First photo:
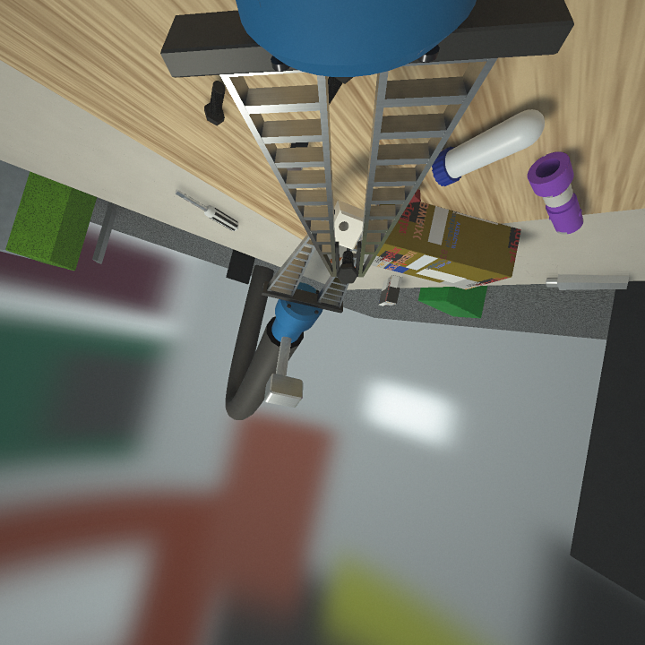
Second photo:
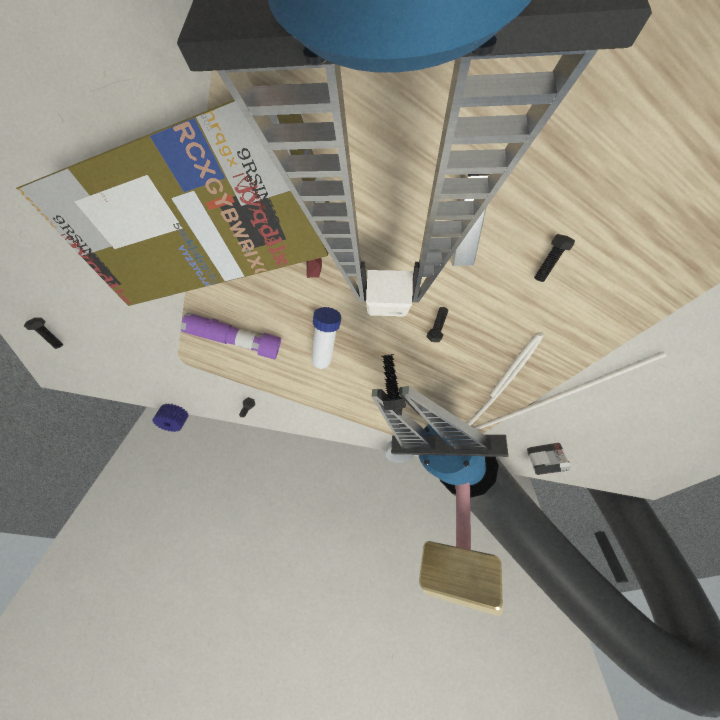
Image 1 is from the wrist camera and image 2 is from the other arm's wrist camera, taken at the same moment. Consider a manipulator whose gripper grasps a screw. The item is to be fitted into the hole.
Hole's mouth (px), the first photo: (343,226)
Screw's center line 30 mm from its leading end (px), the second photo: (394,406)
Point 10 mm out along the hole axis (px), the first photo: (345,232)
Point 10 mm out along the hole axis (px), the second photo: (394,329)

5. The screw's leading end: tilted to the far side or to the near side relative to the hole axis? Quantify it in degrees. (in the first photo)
Far side, 9°

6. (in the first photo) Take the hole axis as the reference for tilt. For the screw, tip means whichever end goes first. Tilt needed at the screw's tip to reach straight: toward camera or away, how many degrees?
Toward, 9°

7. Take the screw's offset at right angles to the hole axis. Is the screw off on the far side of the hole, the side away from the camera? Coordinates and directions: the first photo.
Yes
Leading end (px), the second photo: (387,354)
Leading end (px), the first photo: (347,254)

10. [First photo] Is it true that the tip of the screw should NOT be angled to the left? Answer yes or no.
no
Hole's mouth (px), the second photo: (395,313)
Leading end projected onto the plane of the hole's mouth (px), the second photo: (389,309)
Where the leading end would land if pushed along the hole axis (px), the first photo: (343,237)
